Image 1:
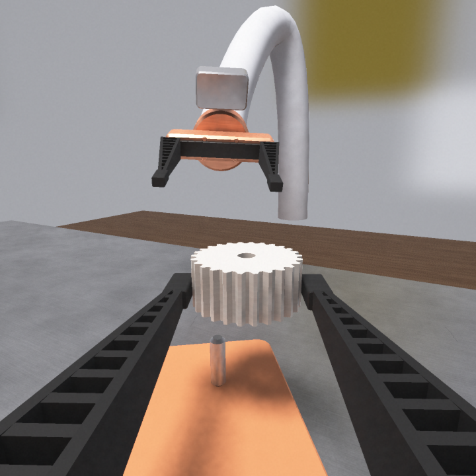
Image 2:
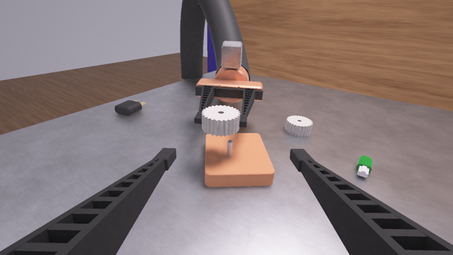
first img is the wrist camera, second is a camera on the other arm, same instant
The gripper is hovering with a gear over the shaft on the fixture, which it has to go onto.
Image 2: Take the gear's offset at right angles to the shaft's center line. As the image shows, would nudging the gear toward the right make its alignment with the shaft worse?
No
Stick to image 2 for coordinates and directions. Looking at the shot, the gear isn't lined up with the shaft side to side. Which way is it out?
Left
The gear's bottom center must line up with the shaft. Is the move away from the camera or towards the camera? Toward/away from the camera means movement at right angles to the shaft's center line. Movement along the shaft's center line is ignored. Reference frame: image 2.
towards
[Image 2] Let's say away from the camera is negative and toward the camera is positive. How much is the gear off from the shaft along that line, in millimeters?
-1.4 mm
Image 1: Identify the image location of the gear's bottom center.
(246, 300)
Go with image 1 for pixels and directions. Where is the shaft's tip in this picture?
(217, 337)
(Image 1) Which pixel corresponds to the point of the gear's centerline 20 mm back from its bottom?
(246, 258)
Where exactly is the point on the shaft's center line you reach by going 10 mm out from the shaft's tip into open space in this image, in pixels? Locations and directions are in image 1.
(217, 317)
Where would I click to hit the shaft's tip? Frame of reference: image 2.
(230, 140)
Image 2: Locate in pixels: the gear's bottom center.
(220, 127)
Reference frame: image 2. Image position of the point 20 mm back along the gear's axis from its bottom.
(221, 113)
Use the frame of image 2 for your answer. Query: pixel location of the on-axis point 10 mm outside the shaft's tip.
(230, 134)
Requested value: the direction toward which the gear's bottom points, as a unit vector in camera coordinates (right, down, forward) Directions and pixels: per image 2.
[-0.04, 0.88, 0.46]
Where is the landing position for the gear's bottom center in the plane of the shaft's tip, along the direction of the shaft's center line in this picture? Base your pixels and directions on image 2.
(220, 139)
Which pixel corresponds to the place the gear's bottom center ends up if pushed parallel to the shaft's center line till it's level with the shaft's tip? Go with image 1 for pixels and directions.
(246, 337)
